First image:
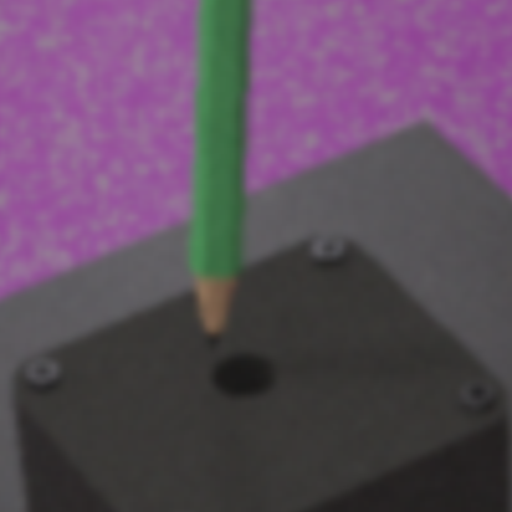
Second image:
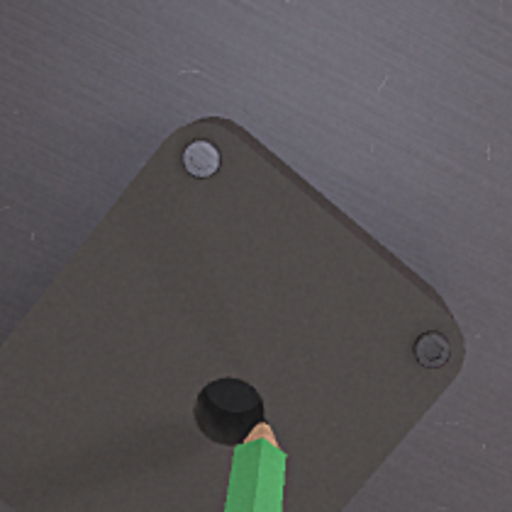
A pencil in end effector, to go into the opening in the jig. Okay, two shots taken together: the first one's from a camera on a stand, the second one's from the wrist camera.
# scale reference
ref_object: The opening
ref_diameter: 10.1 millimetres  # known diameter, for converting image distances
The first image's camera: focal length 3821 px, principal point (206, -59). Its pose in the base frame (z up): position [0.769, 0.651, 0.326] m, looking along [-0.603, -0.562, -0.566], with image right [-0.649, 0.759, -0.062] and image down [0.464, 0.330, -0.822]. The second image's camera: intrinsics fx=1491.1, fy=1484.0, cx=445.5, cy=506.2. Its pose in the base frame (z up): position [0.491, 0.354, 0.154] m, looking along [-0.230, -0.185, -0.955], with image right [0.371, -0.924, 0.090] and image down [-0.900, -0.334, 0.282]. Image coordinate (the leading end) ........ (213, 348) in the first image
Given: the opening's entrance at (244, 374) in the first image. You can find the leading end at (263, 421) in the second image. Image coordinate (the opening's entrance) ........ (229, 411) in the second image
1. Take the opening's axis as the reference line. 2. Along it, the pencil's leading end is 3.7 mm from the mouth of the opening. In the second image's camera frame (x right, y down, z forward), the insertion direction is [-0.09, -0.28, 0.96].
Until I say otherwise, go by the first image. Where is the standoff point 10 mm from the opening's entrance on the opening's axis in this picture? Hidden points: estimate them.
(241, 324)
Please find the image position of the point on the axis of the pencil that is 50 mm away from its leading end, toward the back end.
(223, 56)
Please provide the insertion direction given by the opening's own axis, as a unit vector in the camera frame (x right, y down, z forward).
[0.06, 0.82, 0.57]
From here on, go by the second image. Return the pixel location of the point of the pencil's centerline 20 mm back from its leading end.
(256, 483)
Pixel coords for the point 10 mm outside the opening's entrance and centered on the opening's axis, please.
(225, 427)
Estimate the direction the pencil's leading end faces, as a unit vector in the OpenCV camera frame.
[-0.06, -0.46, 0.88]
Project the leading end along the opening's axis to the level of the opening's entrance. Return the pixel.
(264, 415)
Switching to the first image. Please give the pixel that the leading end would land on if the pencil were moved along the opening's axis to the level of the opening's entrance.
(214, 366)
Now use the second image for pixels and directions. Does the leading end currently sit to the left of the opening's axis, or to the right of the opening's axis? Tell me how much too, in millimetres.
Right, 5.1 mm
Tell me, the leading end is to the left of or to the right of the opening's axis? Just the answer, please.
Right
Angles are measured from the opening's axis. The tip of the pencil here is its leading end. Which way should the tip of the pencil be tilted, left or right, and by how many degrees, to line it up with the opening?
Left, 2 degrees
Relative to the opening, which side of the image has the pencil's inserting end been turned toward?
Right
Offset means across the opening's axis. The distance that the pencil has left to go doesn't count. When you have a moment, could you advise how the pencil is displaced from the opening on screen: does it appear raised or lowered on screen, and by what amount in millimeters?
Lowered, 0.6 mm
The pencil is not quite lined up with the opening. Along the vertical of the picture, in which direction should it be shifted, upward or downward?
Upward
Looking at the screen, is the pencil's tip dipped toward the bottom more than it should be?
No
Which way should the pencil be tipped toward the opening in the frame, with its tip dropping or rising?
dropping
